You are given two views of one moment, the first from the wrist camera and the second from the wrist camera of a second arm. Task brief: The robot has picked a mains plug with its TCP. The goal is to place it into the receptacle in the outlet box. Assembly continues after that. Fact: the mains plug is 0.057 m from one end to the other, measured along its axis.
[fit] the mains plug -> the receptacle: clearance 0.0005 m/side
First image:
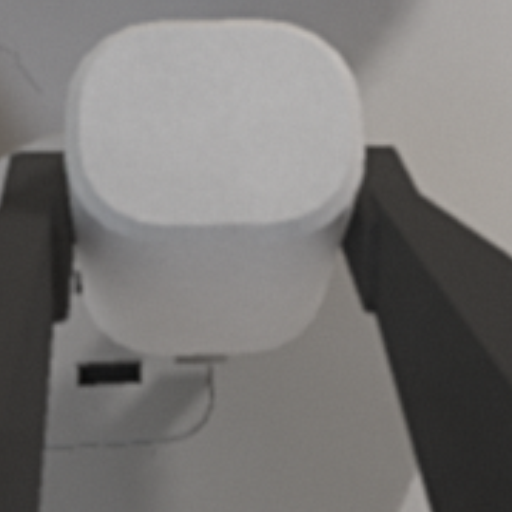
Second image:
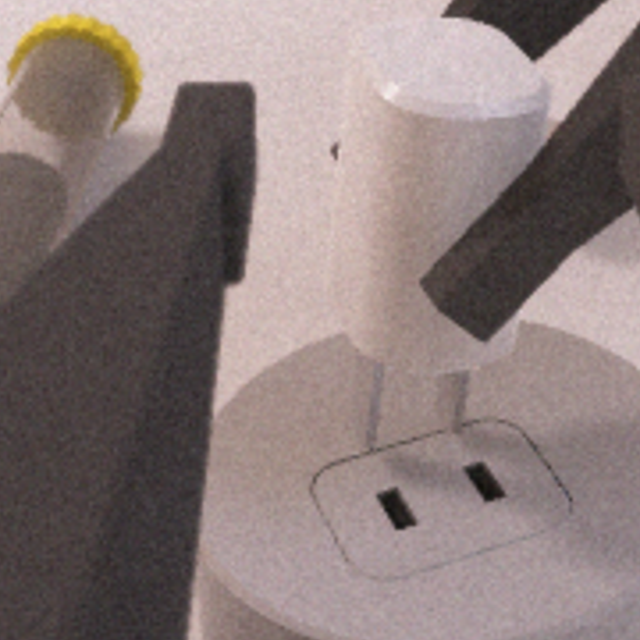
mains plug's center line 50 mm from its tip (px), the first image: (213, 152)
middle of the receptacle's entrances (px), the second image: (440, 495)
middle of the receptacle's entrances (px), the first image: (107, 326)
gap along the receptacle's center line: 2.7 mm
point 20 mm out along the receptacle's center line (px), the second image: (436, 374)
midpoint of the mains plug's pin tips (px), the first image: (198, 309)
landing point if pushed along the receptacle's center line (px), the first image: (198, 318)
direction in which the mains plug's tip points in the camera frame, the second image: [-0.13, 0.91, 0.40]
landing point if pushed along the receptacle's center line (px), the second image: (406, 446)
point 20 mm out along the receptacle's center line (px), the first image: (103, 251)
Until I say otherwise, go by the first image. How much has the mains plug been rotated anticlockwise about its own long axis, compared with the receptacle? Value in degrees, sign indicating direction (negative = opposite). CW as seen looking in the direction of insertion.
-1
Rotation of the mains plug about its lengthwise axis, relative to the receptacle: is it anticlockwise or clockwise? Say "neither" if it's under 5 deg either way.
neither
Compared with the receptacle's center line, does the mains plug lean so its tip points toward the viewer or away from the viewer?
away
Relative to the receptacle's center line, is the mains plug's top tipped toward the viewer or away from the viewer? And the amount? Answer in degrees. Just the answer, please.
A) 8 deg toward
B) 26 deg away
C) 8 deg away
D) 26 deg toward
A
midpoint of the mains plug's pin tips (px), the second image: (405, 431)
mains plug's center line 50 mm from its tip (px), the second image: (445, 107)
